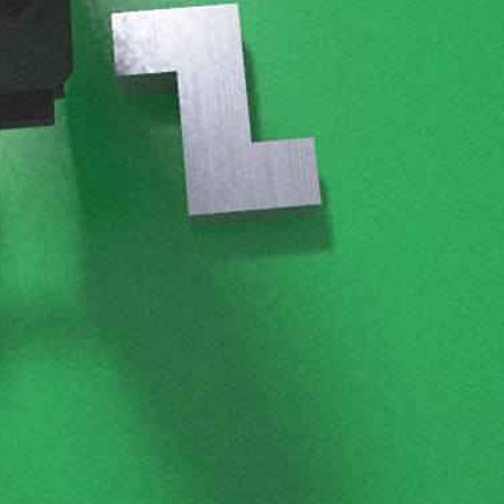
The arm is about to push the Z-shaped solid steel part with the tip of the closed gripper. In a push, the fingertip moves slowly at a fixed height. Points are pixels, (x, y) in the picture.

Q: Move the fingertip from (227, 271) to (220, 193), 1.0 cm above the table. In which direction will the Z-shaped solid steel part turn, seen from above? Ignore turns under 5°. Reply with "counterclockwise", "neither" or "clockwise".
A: neither

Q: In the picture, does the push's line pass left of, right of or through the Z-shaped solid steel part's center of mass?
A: Through it

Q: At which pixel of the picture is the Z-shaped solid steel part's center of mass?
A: (214, 116)

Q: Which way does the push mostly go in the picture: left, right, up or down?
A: up
